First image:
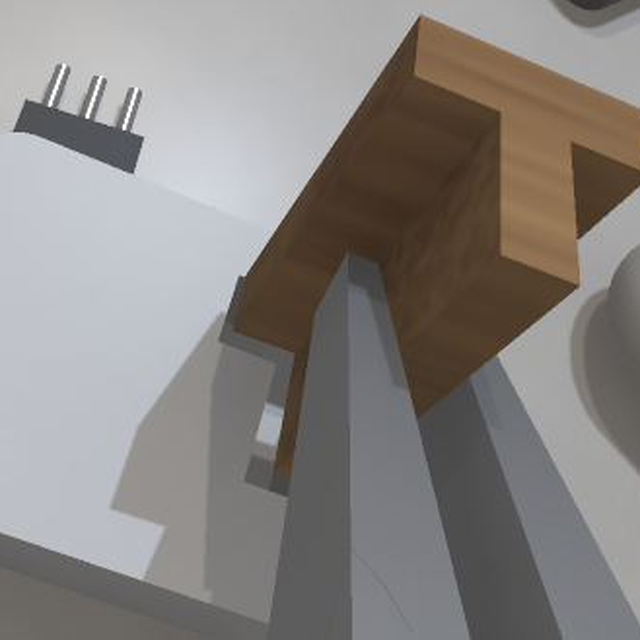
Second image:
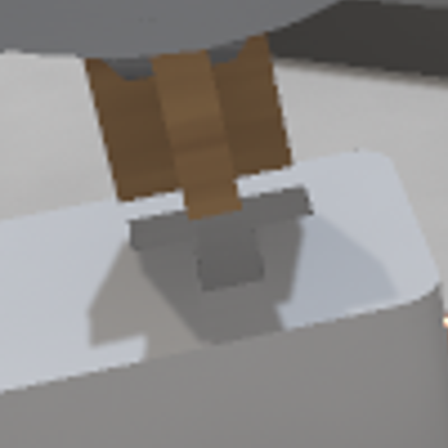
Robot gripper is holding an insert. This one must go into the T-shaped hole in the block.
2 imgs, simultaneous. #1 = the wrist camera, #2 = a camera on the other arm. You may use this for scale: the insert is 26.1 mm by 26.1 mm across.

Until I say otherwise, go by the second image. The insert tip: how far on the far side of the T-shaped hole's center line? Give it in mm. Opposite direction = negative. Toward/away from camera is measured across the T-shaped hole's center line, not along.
-1.4
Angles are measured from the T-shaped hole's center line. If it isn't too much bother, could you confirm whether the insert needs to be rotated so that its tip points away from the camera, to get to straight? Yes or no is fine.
Yes
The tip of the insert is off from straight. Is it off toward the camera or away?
toward
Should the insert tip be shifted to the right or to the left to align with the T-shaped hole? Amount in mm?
0.7 mm right
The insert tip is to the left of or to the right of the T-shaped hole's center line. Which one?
left
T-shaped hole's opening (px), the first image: (299, 394)
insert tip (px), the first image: (316, 387)
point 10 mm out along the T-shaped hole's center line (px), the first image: (324, 378)
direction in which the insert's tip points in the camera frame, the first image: [-0.36, 0.61, 0.70]
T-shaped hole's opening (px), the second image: (225, 242)
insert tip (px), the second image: (208, 191)
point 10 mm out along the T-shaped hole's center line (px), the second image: (212, 183)
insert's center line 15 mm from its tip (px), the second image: (186, 92)
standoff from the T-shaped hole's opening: 9.5 mm
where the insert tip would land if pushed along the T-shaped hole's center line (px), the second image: (221, 247)
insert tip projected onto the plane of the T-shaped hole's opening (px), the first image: (292, 402)
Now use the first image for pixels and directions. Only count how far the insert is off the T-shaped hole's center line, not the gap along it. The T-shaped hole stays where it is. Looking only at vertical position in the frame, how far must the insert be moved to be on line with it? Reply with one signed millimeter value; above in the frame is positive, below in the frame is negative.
+1.2 mm
